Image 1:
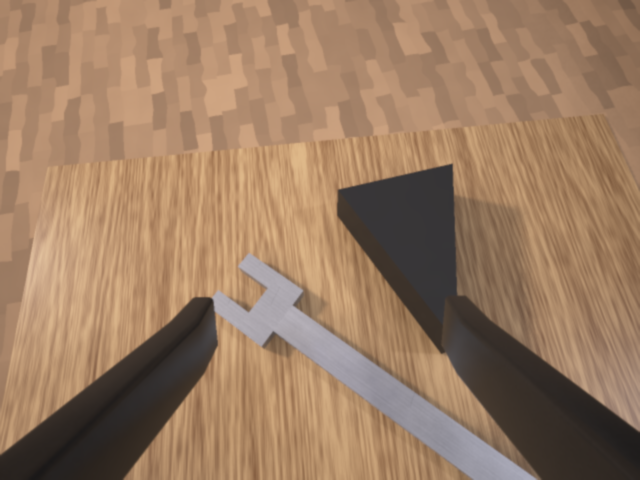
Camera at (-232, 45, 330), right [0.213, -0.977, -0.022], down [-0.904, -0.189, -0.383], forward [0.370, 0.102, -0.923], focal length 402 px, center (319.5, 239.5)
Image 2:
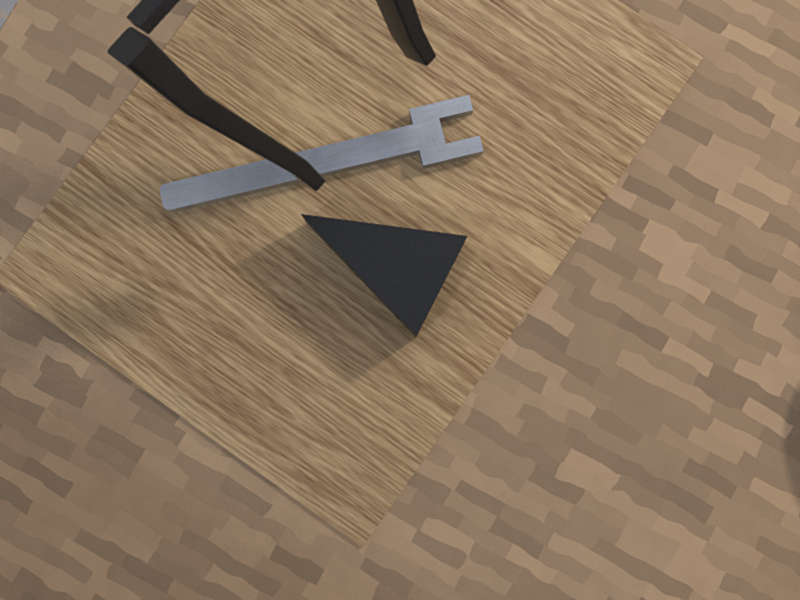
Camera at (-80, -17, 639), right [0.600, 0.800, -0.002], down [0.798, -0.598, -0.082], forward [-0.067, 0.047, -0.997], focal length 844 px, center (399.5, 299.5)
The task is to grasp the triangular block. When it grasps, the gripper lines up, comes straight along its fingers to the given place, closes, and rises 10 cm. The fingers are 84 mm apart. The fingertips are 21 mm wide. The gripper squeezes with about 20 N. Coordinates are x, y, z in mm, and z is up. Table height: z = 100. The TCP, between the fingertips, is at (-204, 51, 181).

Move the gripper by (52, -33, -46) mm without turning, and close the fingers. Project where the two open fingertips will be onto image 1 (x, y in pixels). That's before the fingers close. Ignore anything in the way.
(331, 255) and (495, 253)

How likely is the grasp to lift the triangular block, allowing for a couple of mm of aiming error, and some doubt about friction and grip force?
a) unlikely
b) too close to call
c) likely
a

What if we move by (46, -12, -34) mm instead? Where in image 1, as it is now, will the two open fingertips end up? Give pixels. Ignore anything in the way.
(286, 248) and (458, 247)

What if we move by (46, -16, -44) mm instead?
(296, 259) and (461, 257)

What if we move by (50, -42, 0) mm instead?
(352, 225) and (561, 223)
